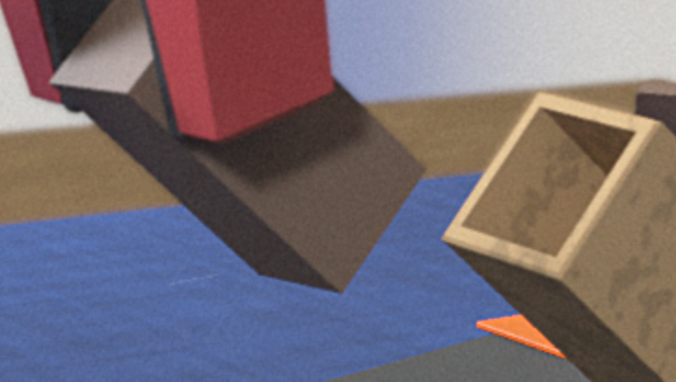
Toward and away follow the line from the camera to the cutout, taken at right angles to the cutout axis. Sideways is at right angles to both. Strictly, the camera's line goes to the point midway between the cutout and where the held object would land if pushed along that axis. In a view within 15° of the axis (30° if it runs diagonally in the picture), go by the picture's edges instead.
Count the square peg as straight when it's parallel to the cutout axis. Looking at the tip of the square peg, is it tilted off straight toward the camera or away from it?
Toward
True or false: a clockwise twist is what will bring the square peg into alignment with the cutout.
True
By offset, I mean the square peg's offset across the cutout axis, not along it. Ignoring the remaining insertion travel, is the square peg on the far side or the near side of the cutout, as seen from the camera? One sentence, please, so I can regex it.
It is on the far side.
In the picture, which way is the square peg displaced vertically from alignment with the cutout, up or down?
Down
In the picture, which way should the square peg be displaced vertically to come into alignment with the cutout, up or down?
Up
